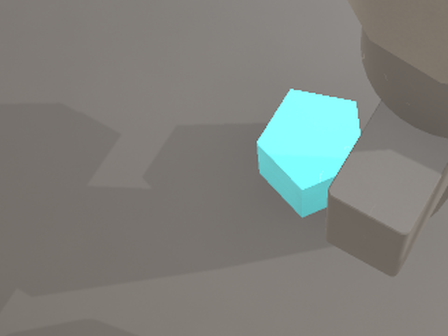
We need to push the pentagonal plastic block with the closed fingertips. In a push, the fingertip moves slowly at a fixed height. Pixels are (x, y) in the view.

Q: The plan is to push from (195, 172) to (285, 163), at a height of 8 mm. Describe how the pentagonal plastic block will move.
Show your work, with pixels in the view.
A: In the view, it goes mostly right.
The center of mass is at (313, 152). Projected to the push's height, it's at (313, 160).
The push's line passes through the center of mass.
Pushing right, through the center of mass, slides it with almost no turn.
Answer: It slides along with almost no turn.
